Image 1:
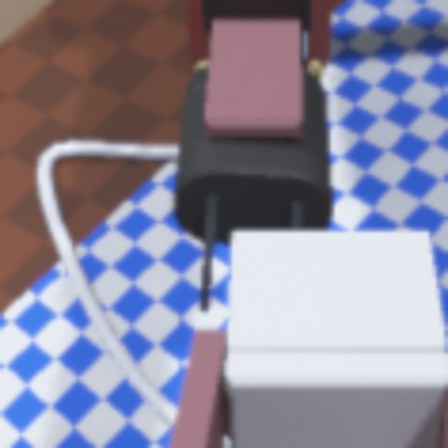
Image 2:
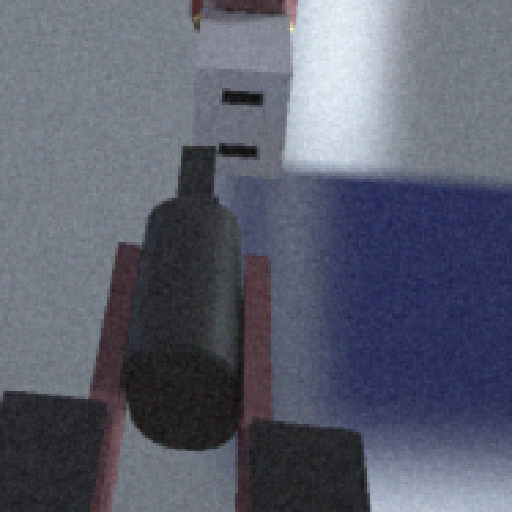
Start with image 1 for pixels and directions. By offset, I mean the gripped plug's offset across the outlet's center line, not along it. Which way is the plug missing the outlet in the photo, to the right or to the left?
It's missing it to the left.
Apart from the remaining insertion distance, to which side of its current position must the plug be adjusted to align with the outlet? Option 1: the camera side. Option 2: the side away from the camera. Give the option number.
1
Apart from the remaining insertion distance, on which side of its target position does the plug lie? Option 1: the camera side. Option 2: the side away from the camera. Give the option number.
2
